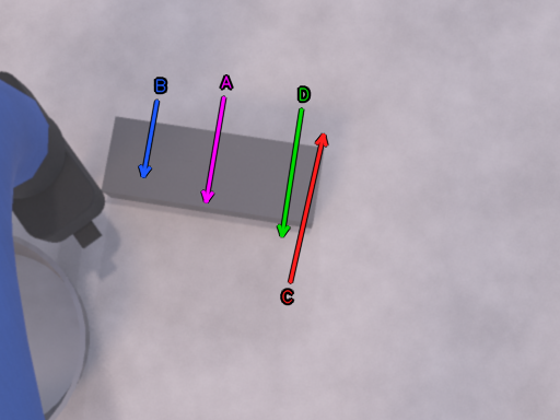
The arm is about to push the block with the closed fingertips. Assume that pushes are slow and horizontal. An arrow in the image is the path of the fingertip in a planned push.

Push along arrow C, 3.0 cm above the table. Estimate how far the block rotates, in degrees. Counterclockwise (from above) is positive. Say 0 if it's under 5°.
37

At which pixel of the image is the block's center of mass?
(215, 173)

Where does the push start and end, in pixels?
From (290, 281) to (323, 135)
